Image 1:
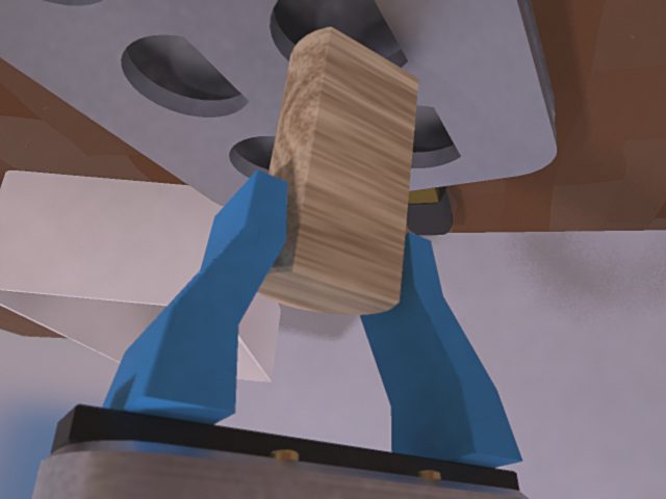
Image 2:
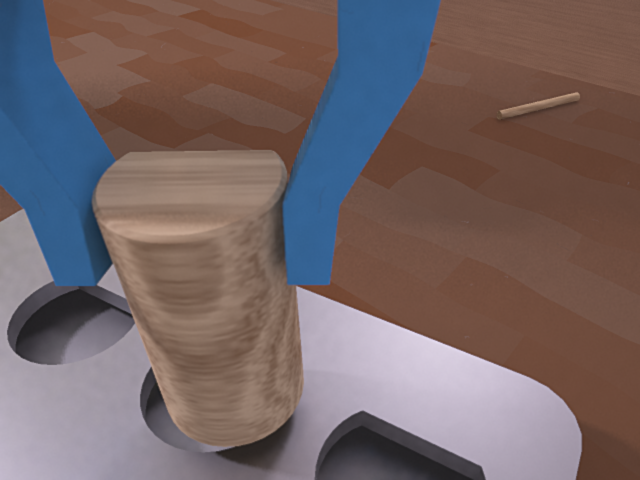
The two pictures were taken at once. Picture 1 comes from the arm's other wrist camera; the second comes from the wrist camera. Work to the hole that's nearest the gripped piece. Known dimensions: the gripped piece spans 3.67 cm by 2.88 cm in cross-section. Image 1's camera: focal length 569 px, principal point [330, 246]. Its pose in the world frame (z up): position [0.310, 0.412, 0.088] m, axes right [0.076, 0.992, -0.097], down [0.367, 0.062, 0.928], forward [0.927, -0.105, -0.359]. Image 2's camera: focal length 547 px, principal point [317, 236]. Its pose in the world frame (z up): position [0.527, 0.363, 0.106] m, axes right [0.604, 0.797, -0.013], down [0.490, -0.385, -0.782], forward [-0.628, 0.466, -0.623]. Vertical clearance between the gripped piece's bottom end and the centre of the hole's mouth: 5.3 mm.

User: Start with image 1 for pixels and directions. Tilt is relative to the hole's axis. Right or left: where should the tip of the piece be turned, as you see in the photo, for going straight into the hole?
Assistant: left
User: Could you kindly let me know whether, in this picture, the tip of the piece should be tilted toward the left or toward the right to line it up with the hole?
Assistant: The tip should be tilted toward the left.
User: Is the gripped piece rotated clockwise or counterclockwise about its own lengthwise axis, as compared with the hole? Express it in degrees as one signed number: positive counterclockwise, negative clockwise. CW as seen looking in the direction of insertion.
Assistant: 28
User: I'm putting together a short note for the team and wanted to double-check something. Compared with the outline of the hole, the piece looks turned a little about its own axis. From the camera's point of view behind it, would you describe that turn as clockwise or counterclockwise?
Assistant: Counterclockwise
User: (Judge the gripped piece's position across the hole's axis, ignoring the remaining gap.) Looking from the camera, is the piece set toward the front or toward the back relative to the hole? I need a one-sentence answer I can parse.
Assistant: It is set toward the back.
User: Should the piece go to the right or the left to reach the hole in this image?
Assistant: The left
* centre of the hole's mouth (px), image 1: [344, 35]
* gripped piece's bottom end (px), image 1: [354, 69]
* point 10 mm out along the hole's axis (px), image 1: [340, 65]
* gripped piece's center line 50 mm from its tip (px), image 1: [332, 231]
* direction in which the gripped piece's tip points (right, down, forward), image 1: [0.13, -0.93, 0.35]
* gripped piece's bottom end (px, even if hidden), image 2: [236, 384]
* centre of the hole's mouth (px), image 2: [215, 384]
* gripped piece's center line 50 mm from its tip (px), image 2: [205, 243]
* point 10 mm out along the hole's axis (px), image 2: [210, 361]
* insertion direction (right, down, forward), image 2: [0.01, 0.78, 0.62]
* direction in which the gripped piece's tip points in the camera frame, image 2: [0.03, 0.77, 0.64]
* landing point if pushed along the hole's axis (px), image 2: [238, 396]
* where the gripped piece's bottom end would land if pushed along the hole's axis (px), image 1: [356, 54]
